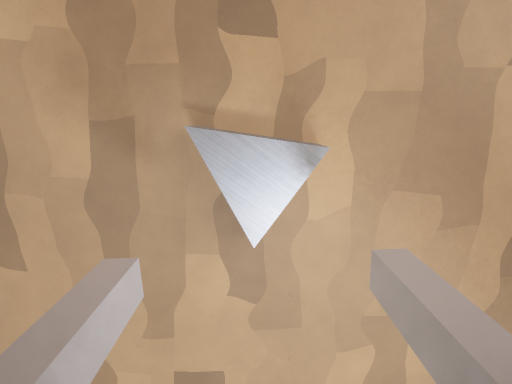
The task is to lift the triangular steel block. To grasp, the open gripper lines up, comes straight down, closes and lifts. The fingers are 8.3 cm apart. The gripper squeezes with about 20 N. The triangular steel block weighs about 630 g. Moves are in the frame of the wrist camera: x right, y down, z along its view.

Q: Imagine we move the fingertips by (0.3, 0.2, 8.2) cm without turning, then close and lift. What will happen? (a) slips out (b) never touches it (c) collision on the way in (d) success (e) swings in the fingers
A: a
